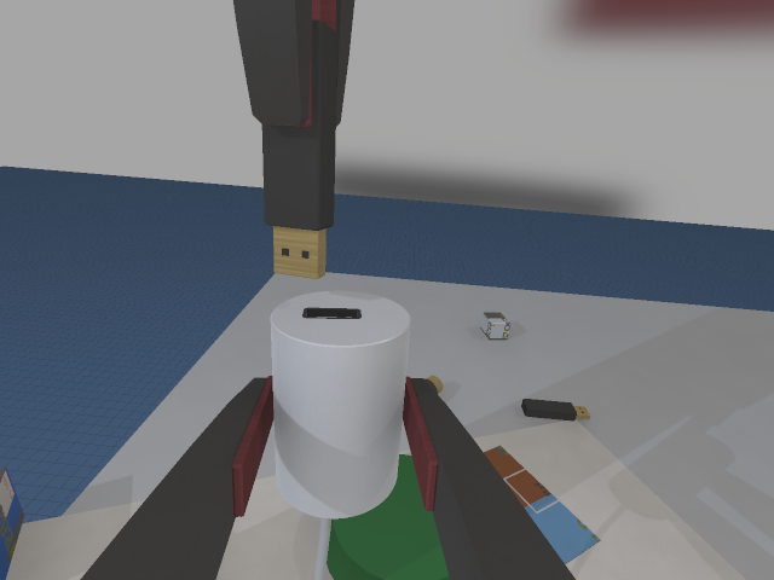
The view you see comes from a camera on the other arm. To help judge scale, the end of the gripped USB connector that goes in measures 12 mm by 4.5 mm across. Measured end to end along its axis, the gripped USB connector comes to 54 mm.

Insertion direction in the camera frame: [-0.06, 0.94, 0.34]
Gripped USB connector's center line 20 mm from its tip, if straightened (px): x=299, y=192
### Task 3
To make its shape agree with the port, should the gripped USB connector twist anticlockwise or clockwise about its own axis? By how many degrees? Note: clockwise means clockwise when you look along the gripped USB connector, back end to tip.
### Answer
22° anticlockwise
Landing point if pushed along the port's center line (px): x=300, y=302
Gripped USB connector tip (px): x=299, y=274
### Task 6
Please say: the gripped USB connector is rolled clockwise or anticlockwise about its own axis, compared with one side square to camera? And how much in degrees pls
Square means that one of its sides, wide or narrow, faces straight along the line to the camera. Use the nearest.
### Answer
28° clockwise
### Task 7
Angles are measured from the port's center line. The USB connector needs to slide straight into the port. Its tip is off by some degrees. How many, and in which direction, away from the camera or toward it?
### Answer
3 degrees, toward the camera.
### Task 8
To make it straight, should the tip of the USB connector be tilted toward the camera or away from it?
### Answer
The tip should be tilted 3° away from the camera.
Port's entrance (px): x=332, y=313
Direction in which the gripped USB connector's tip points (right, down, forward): [-0.06, 0.95, 0.29]
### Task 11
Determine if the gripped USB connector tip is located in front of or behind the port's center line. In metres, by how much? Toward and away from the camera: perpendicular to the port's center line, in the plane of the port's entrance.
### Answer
0.007 m behind
